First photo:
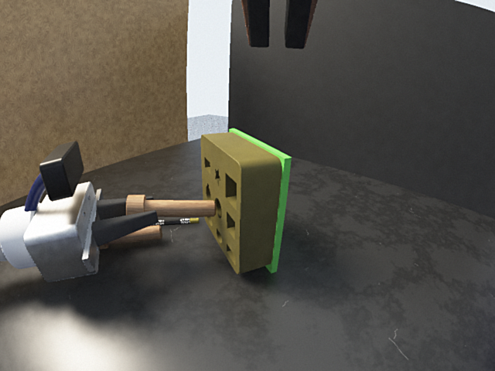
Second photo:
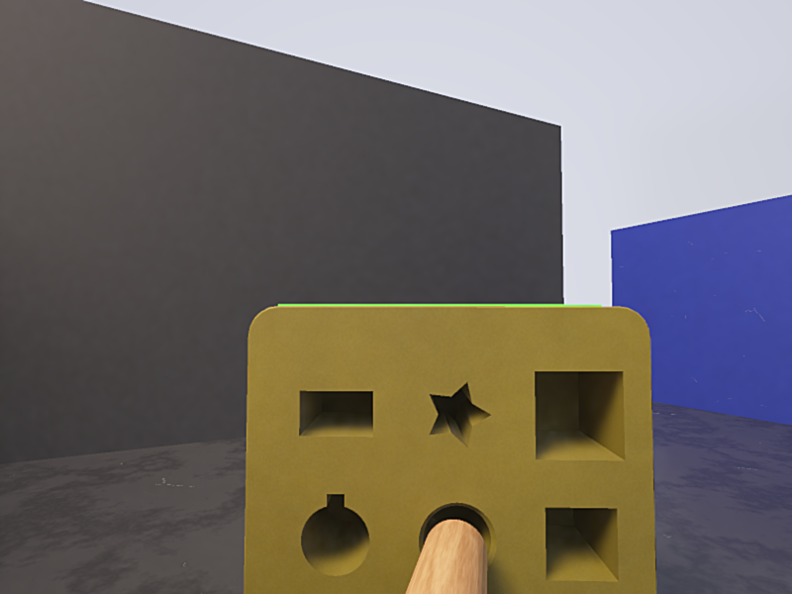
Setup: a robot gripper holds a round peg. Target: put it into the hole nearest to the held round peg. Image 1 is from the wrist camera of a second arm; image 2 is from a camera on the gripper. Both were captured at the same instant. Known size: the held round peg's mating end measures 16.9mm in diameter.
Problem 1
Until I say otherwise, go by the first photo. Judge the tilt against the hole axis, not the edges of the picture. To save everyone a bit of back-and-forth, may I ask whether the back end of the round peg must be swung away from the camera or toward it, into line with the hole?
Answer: Toward
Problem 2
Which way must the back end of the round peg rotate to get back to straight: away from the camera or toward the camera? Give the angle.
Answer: Toward the camera, 5°
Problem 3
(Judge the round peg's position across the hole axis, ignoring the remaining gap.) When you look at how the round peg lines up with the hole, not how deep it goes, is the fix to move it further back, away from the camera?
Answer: No
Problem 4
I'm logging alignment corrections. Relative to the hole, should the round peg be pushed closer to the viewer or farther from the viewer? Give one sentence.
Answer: It should be pushed closer to the viewer.
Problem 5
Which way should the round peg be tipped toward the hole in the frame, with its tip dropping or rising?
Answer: rising
